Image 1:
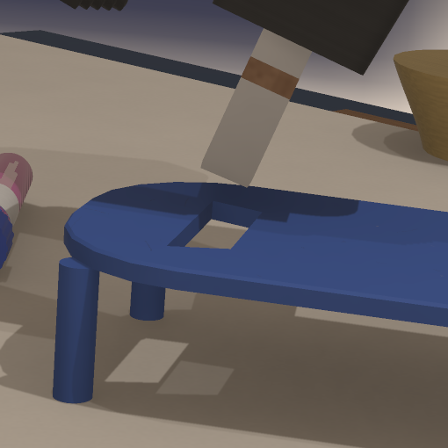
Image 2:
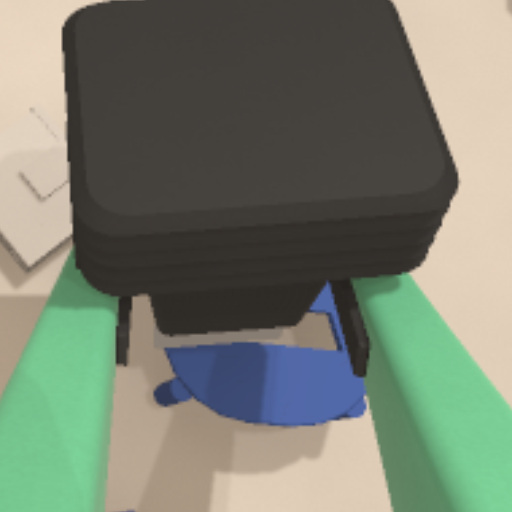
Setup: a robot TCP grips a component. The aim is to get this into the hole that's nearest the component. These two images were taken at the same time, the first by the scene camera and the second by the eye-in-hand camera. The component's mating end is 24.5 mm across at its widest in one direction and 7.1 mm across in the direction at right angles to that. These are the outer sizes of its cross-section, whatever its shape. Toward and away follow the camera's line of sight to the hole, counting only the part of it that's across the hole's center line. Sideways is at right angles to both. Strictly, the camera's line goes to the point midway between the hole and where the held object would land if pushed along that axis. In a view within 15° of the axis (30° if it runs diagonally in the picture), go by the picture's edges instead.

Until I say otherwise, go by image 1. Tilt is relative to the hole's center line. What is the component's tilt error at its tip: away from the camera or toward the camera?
The tip is off by 7° toward the camera.

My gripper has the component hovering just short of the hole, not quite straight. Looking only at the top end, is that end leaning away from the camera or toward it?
Away from the camera.

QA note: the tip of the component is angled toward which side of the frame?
Left

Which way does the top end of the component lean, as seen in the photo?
Right

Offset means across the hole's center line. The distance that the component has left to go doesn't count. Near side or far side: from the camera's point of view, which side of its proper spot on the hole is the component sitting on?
Far side

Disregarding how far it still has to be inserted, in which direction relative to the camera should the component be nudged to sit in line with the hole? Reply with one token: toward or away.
toward

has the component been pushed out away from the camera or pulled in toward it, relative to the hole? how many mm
pushed out away from the camera, 15 mm
